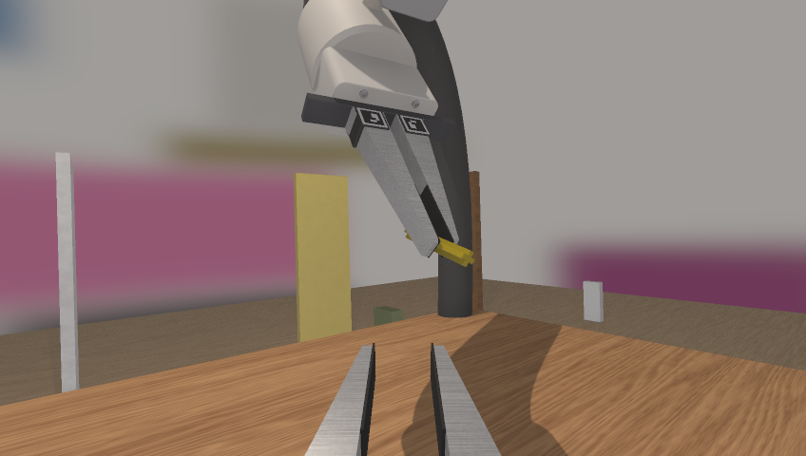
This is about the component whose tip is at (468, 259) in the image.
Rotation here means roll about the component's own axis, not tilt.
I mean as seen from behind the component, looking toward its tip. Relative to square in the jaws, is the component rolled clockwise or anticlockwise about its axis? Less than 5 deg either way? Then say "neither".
anticlockwise
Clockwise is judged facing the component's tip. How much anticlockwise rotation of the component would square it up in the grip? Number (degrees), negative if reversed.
24.5
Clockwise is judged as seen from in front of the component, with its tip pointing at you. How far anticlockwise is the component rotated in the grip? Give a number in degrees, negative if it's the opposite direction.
-24.5
